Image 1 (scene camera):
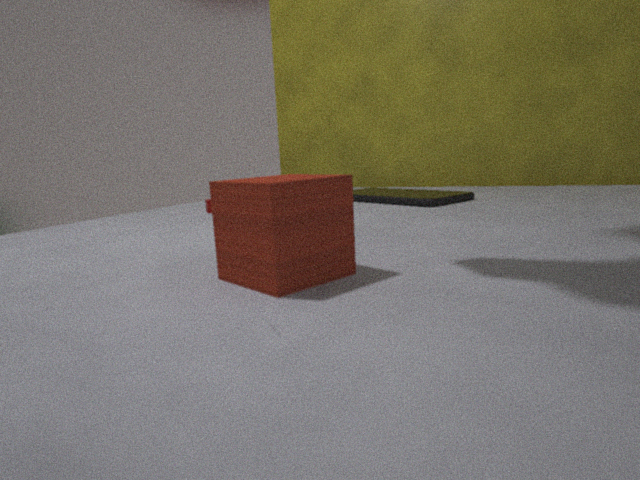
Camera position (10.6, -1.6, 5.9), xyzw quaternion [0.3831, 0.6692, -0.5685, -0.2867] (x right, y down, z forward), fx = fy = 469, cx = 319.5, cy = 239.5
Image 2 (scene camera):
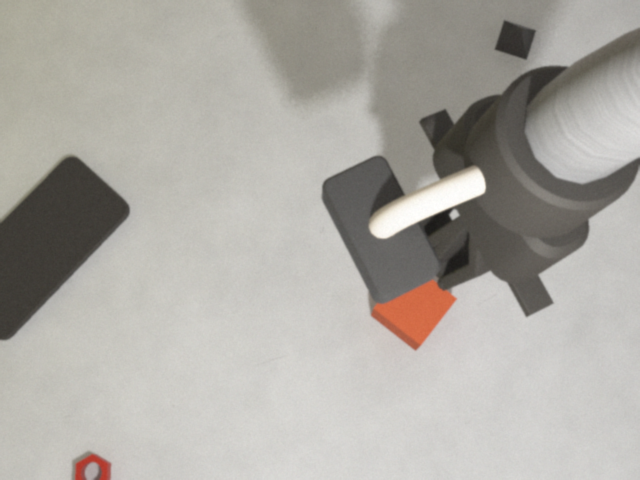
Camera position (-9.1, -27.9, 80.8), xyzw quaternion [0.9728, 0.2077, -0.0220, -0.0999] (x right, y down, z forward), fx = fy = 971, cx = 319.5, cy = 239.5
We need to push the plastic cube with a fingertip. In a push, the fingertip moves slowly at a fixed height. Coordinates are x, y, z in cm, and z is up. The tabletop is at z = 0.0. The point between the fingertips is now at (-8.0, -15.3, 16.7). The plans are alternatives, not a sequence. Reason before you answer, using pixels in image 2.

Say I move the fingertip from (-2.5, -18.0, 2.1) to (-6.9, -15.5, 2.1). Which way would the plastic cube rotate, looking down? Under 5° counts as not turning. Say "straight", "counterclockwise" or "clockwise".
Center of mass: (412, 307)
Path: (446, 361) to (407, 311)
Looking along the push, its line passes 0.5 cm left of the center of mass.
Pushing on the left turns it clockwise.
Answer: clockwise

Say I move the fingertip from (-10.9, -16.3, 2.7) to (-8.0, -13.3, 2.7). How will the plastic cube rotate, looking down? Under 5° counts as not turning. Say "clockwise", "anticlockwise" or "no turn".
Center of mass: (412, 307)
Path: (360, 299) to (408, 280)
Looking along the push, its line passes 2.2 cm left of the center of mass.
Pushing on the left turns it clockwise.
Answer: clockwise

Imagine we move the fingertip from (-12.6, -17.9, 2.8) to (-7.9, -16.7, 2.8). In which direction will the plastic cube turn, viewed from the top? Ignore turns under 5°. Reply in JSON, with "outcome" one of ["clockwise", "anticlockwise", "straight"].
Center of mass: (412, 307)
Path: (332, 308) to (392, 318)
Looking along the push, its line passes 1.2 cm right of the center of mass.
Pushing on the right turns it counterclockwise.
Answer: {"outcome": "anticlockwise"}
